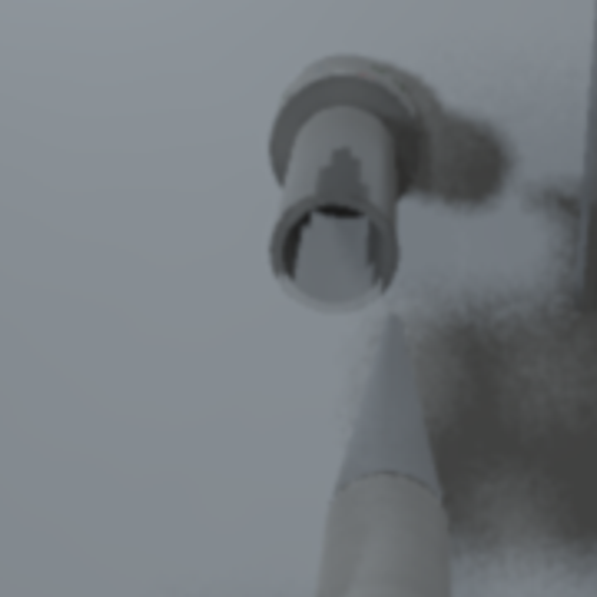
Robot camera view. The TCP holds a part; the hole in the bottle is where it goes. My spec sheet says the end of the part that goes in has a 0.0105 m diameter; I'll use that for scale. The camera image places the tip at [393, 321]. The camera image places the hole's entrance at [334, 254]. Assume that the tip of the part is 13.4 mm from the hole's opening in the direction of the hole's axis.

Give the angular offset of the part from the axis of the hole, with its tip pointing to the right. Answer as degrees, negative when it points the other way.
1
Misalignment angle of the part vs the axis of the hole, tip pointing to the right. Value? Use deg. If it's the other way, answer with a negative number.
1
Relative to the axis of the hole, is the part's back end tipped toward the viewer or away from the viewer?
Toward
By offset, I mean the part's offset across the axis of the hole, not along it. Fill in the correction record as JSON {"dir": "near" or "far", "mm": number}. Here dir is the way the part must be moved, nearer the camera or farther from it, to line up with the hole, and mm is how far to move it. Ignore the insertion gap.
{"dir": "near", "mm": 3.9}
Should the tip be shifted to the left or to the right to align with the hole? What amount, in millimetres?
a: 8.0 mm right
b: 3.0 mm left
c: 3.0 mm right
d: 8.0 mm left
d
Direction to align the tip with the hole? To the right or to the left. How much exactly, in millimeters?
Left, 8.0 mm
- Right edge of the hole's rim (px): [386, 256]
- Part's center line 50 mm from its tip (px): [386, 524]
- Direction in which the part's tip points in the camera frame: [0.02, -0.38, 0.93]
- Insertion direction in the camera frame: [0.00, -0.41, 0.91]
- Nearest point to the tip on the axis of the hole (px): [330, 290]
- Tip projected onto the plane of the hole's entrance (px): [392, 283]
